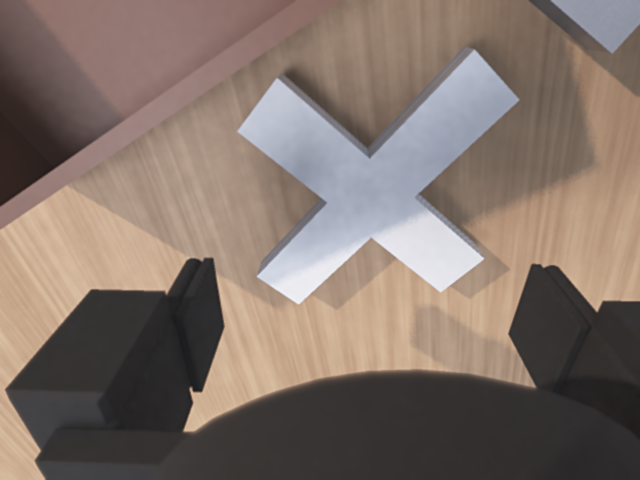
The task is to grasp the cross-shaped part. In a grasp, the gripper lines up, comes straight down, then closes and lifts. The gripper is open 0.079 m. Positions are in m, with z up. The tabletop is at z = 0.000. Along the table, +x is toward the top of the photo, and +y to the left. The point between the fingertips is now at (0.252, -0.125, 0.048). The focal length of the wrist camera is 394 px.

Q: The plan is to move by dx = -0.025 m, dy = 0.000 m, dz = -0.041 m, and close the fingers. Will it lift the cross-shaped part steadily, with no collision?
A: No

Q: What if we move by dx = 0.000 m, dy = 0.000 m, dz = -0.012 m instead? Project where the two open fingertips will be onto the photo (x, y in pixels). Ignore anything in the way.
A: (230, 267) and (501, 272)

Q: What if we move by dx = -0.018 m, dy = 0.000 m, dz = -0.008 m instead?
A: (234, 324) and (492, 330)
